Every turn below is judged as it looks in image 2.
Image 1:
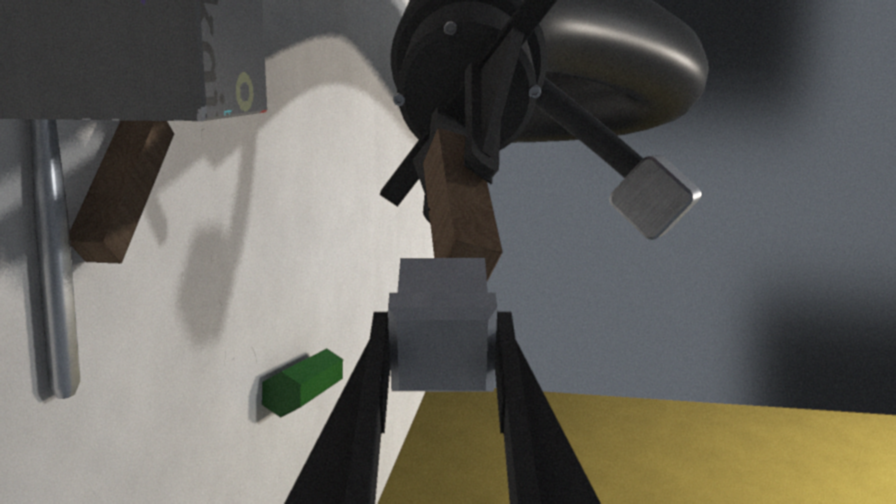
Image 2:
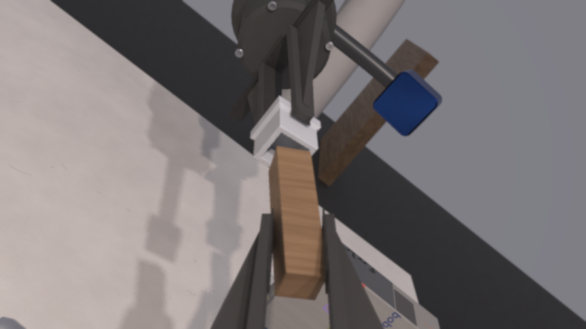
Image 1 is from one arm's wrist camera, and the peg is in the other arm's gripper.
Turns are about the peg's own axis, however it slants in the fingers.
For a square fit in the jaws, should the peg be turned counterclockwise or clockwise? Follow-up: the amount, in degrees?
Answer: Counterclockwise, 16°
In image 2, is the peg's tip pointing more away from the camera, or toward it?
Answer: Away
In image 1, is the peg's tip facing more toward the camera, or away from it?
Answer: Toward
